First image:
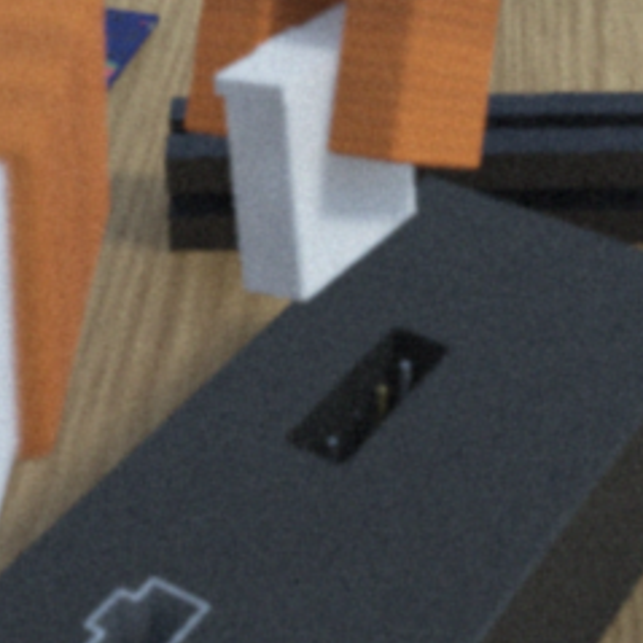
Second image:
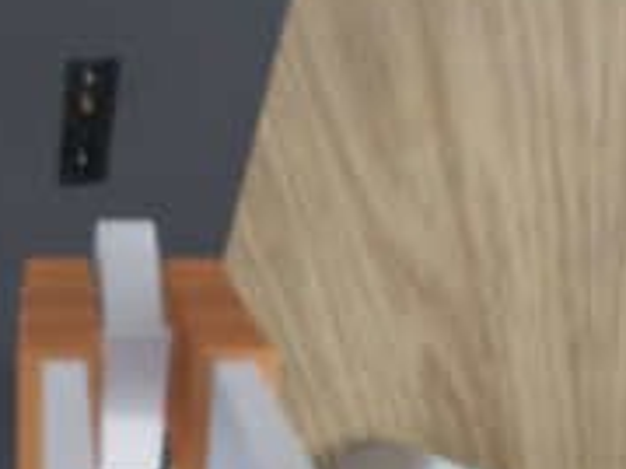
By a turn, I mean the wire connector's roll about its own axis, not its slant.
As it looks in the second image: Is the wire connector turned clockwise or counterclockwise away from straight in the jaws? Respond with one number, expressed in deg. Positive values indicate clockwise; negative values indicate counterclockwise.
-1

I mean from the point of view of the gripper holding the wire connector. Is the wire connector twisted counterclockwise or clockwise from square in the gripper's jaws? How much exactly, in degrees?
1 degree counterclockwise
